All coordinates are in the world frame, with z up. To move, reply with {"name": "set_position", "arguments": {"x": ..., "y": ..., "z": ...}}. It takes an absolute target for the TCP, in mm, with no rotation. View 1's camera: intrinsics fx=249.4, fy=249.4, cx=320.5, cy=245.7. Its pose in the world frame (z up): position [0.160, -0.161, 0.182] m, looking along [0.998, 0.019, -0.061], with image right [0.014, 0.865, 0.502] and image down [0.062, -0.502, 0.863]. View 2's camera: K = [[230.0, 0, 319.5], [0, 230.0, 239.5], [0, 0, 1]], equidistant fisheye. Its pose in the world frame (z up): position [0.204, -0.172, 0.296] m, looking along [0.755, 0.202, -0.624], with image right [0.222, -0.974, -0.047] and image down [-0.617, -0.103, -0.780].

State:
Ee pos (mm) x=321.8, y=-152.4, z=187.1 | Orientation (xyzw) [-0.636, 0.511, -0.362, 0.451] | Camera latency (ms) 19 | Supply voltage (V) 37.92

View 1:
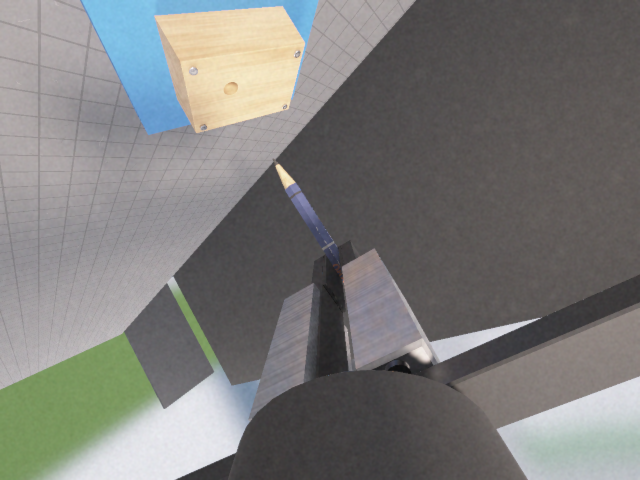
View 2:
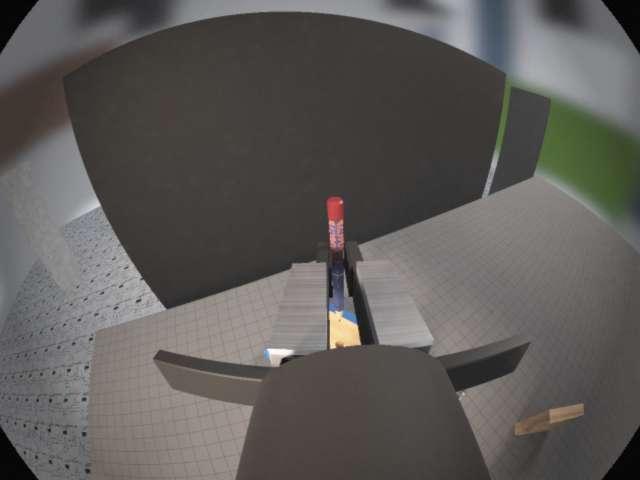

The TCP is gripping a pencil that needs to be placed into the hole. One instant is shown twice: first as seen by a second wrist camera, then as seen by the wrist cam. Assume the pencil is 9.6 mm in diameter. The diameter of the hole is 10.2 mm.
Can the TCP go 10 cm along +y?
{"name": "set_position", "arguments": {"x": 321.8, "y": -52.4, "z": 187.1}}
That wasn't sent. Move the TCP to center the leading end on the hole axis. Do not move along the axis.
{"name": "set_position", "arguments": {"x": 324.6, "y": -153.0, "z": 187.1}}
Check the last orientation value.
[-0.636, 0.511, -0.362, 0.451]
